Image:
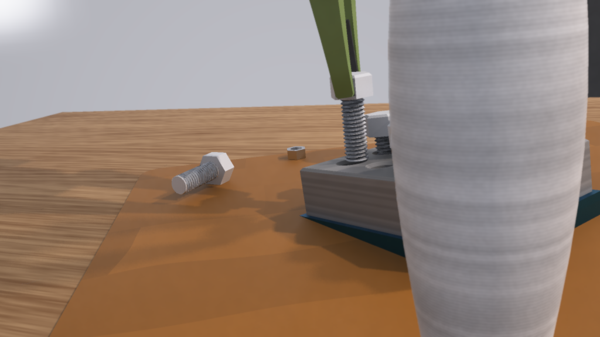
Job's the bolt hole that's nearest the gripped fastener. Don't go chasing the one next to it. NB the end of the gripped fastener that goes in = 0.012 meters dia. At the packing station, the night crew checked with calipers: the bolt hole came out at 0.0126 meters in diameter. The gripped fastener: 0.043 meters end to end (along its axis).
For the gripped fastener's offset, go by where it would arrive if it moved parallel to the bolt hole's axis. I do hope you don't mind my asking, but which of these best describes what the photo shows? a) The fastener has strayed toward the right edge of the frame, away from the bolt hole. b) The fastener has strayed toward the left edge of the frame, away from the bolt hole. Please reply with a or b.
a
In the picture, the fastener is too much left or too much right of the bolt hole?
Too much right
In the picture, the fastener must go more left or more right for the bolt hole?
More left
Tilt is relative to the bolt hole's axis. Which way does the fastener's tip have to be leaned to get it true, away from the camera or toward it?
Toward
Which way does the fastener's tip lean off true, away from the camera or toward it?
Away
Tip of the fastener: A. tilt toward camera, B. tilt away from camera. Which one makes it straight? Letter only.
A
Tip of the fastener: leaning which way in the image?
Left
